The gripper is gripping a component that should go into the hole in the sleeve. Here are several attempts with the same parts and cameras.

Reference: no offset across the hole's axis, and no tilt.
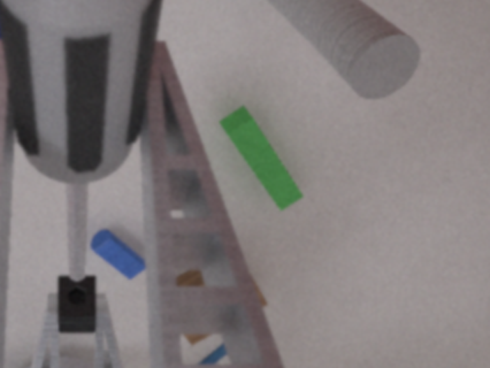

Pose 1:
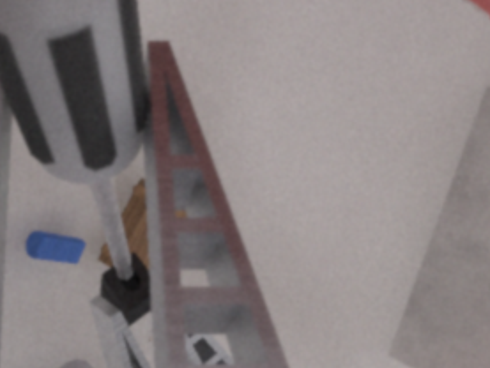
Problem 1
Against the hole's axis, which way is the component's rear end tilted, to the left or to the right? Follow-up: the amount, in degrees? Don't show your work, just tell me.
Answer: left, 8°

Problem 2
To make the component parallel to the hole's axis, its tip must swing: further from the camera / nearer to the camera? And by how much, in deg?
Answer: nearer, 2°

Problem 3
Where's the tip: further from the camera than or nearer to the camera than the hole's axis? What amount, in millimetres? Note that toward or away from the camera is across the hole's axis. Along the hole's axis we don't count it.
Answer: further, 2.0 mm

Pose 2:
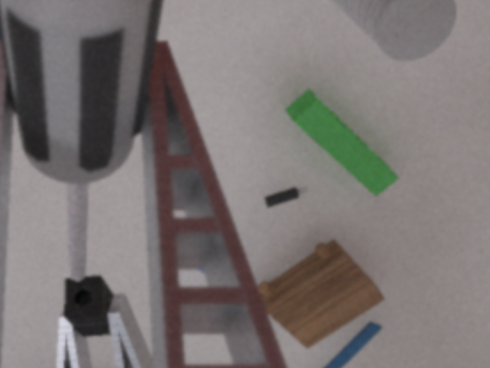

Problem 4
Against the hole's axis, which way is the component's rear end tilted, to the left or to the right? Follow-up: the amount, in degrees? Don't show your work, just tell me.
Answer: right, 15°

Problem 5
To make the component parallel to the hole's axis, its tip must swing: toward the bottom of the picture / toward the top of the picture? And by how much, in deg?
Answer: down, 2°

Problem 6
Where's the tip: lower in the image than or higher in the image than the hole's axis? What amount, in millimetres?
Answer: 0.0 mm

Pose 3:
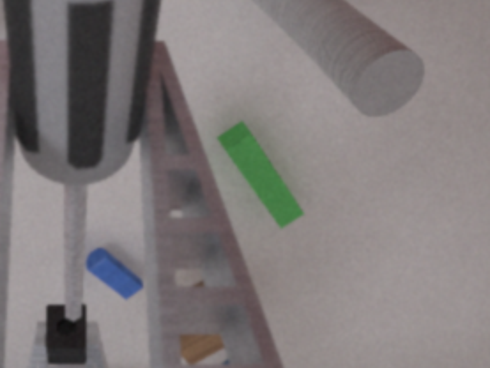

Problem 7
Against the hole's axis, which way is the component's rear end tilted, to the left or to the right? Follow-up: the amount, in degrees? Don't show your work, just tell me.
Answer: right, 1°

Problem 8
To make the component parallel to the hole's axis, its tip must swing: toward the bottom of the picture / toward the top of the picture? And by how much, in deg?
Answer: up, 6°

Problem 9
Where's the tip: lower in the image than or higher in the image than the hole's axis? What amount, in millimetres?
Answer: lower, 0.8 mm

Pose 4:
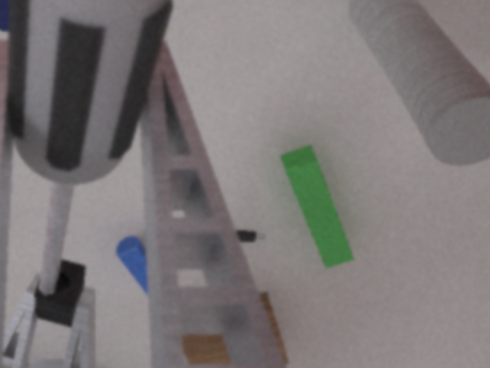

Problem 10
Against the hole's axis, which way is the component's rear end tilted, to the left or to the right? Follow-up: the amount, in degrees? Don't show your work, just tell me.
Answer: right, 4°

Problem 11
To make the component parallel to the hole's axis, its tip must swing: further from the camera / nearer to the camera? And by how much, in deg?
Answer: further, 2°

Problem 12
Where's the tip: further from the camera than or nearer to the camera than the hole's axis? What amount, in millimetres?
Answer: nearer, 2.2 mm

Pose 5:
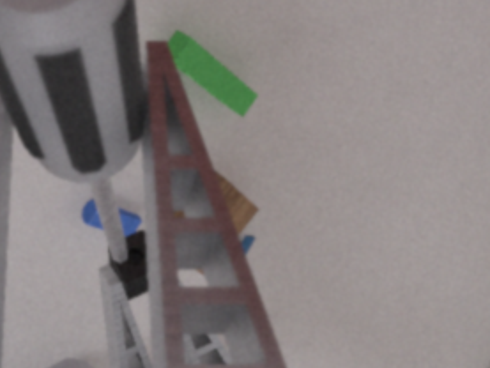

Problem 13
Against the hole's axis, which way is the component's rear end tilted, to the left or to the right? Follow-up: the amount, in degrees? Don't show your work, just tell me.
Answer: left, 4°

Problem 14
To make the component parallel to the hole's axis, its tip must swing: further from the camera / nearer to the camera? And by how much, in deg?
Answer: nearer, 2°

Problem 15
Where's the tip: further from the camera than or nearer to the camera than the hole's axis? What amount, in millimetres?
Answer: nearer, 1.9 mm

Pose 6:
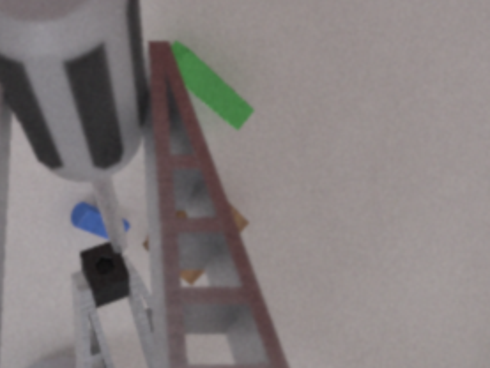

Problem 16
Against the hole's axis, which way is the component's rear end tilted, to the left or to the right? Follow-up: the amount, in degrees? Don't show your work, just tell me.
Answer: left, 5°

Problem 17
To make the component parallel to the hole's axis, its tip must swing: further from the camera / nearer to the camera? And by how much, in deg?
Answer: nearer, 3°

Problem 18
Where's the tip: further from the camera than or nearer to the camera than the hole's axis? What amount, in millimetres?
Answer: further, 2.3 mm
